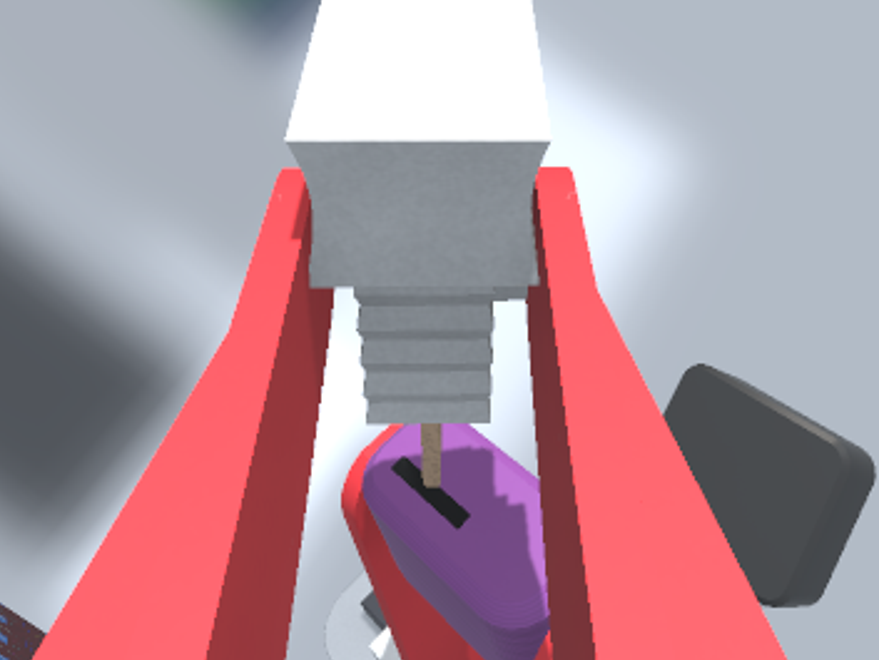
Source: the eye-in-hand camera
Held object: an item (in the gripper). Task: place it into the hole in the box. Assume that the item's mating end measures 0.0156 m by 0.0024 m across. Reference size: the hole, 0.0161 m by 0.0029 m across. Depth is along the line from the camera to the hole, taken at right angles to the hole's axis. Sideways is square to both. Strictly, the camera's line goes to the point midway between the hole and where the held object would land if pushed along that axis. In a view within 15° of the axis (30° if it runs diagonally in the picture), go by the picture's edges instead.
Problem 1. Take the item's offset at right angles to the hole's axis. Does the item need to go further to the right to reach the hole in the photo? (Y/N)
N
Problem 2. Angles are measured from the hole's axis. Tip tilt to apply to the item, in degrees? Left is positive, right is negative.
-12°
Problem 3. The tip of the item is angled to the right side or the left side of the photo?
It is angled to the left side.
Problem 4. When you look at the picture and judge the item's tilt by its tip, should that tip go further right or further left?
The tip should go further right.
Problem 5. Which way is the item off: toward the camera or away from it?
Toward the camera, 3.8 mm.
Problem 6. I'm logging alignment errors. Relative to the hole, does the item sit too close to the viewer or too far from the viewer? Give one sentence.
It sits too close to the viewer.
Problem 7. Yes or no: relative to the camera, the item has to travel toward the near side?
No
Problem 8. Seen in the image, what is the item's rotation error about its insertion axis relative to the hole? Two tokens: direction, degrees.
clockwise 43
